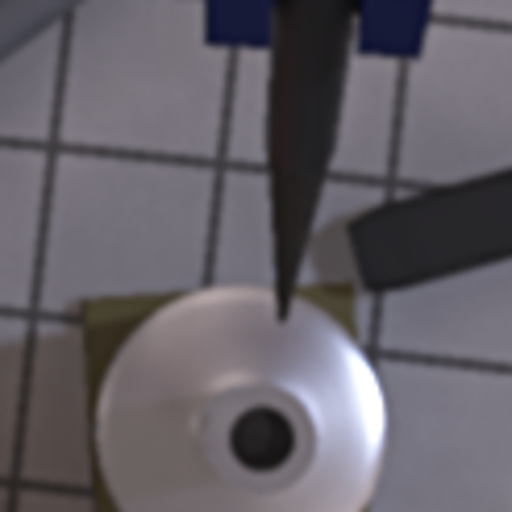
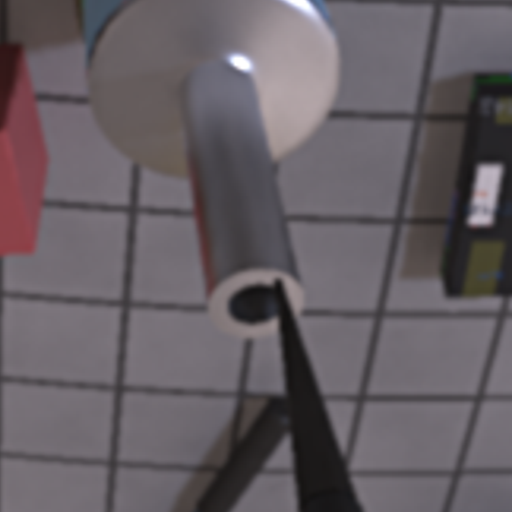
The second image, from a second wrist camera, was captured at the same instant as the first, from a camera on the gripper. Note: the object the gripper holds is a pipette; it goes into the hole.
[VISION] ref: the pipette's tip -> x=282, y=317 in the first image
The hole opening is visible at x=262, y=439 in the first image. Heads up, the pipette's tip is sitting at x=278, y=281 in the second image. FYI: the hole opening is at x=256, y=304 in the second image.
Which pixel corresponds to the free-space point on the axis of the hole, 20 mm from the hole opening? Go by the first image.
x=272, y=443
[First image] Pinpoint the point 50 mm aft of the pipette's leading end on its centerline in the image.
x=299, y=155
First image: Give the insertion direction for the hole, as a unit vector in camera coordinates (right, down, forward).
[-0.02, -0.02, 1.00]
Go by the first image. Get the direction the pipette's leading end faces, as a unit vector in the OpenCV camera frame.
[0.01, 0.24, 0.97]
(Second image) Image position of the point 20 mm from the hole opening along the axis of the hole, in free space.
x=274, y=405
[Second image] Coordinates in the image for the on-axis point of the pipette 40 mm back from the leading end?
x=315, y=448
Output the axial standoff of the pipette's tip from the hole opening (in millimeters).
11 mm
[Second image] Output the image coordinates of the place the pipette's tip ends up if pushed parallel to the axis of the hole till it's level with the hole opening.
x=266, y=227
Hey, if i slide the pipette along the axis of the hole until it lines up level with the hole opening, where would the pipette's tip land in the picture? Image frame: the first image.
x=276, y=321
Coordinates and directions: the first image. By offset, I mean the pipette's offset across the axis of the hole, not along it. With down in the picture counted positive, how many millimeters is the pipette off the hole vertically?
-14 mm
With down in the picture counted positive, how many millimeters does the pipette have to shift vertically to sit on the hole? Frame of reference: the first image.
14 mm
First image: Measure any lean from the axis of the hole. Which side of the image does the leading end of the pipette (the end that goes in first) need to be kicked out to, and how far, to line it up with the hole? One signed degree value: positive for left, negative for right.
2°
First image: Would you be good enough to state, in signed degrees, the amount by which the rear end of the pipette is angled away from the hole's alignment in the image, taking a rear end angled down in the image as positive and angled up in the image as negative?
-15°
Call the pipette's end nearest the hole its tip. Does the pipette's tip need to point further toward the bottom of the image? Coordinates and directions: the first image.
No
